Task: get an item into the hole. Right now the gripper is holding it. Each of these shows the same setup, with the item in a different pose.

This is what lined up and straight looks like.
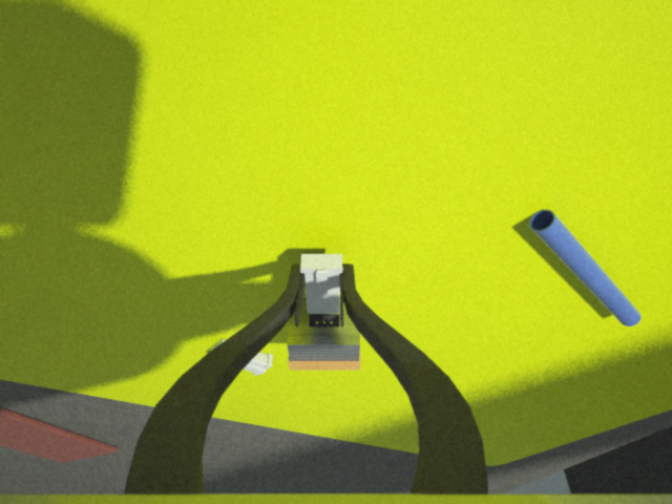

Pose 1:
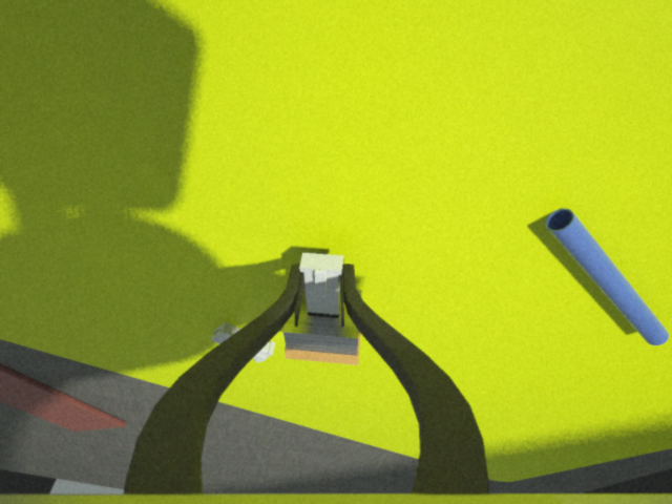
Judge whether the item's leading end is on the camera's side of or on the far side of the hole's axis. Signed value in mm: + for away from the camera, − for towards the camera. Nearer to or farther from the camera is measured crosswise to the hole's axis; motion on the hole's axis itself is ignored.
0.1

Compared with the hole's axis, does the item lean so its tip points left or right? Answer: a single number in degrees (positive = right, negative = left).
0

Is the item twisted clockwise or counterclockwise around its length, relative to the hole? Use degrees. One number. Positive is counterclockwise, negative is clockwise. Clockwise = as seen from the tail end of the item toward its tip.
0

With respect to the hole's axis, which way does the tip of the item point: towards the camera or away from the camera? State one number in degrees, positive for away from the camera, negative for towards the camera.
0
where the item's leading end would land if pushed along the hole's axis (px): (324, 310)

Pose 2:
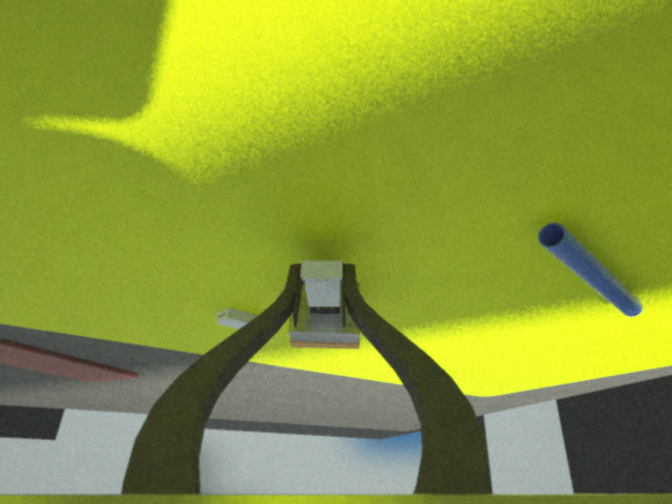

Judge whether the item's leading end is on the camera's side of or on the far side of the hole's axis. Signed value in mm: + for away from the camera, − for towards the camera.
-0.1

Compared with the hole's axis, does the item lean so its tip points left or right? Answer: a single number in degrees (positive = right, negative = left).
0

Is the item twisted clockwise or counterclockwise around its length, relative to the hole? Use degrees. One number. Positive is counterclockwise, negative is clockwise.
2

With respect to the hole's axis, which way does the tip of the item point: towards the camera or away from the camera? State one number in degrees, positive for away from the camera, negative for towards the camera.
0
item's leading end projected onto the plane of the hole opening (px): (324, 306)

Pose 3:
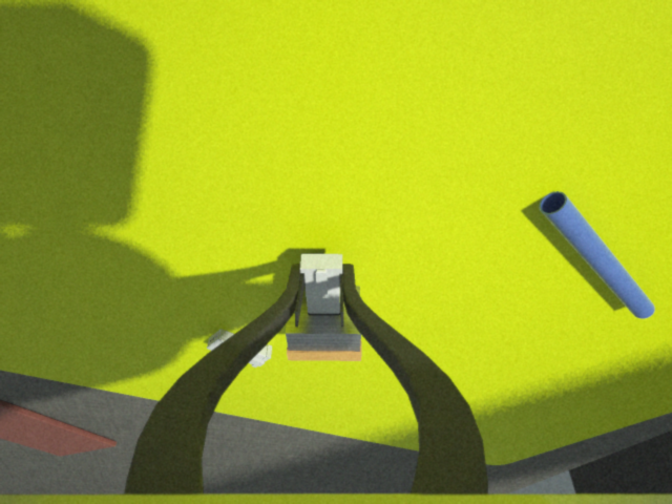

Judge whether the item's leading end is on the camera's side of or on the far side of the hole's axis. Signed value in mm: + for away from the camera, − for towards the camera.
-0.1

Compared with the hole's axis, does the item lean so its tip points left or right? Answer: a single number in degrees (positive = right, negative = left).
0

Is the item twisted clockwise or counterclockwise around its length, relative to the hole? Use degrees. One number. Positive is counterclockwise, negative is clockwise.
0

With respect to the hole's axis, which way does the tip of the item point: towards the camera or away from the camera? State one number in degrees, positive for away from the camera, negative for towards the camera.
0
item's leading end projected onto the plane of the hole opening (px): (324, 309)
